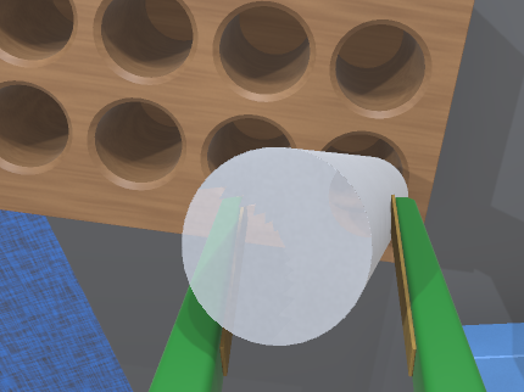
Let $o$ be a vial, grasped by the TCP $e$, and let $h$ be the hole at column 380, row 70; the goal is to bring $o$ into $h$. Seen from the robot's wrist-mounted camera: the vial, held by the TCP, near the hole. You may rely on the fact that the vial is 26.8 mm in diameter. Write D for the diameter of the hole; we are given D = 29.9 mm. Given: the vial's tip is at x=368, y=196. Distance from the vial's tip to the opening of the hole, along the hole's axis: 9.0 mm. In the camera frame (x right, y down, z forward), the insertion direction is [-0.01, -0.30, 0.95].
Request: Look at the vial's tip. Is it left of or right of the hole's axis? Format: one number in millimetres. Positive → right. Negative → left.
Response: -13.9
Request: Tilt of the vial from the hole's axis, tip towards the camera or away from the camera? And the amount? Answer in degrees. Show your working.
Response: Tip at x=368, y=196
50 mm back along its center line: x=349, y=206
If it were straight, that would be at x=382, y=279
The difference has a component of 70.2 px towards the camera
At about 3.39 px/mm, that's 70.2 / 3.39 = 20.7 mm
Its rear end leans asin(20.7 / 50) = 24° that way, so its tip points away from the camera
So: Away, 24°
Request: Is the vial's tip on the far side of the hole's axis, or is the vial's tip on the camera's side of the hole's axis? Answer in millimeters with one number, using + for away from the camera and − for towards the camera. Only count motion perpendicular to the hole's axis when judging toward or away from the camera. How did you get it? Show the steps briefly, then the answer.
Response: Tip at x=368, y=196, hole at x=380, y=70
Gap along the axis ≈ 9.0 mm
Pushed straight in, it lands at x=366, y=185
Its miss has a component of 108.6 px away from the camera
Scale that way ≈ 2.76 px/mm
Offset = 108.6 / 2.76 = 39.3 mm
So: +39.3
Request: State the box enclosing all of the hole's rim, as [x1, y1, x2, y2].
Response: [335, 25, 425, 112]
